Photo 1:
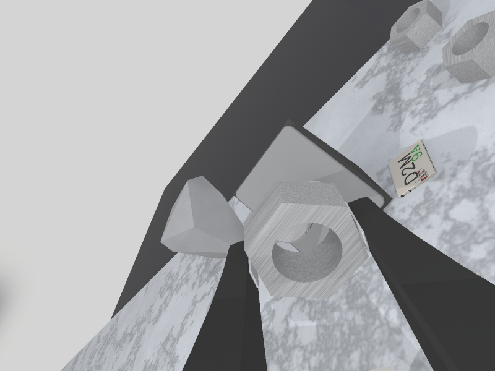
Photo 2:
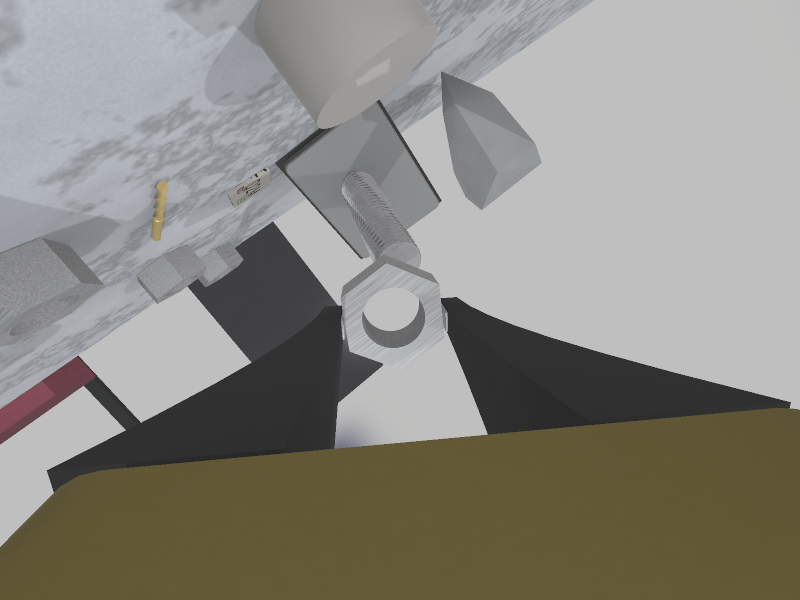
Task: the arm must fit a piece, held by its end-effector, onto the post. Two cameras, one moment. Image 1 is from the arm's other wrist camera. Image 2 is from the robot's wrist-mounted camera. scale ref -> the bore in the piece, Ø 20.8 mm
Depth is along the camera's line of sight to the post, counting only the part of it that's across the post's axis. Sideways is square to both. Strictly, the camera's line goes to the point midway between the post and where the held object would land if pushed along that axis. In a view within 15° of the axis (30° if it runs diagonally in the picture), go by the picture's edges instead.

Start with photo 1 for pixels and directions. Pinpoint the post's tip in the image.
(285, 220)
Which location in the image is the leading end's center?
(299, 225)
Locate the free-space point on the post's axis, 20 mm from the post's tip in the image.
(272, 230)
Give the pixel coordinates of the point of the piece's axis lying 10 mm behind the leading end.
(303, 241)
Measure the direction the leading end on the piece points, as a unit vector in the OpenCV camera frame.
[-0.01, -0.39, 0.92]
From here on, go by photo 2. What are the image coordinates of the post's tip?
(399, 263)
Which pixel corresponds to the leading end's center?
(390, 304)
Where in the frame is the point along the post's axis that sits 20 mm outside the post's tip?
(415, 291)
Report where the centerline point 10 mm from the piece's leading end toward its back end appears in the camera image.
(392, 312)
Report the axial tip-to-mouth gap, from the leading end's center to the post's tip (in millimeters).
25.3
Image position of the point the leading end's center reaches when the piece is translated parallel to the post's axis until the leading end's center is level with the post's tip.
(373, 266)
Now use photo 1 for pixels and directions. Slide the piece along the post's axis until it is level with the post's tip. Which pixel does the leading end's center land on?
(311, 213)
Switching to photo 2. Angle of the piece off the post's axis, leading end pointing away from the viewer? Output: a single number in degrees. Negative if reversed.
+26
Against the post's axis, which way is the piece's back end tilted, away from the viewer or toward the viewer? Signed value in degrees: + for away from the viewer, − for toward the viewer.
-26
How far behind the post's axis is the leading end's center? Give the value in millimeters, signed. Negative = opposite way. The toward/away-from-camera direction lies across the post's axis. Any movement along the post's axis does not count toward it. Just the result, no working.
-4.3
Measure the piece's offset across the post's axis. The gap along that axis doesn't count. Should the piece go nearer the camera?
No
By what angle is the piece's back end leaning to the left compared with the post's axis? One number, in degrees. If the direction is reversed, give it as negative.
+2
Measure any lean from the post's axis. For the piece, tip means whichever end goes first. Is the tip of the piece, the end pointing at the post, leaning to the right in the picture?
Yes
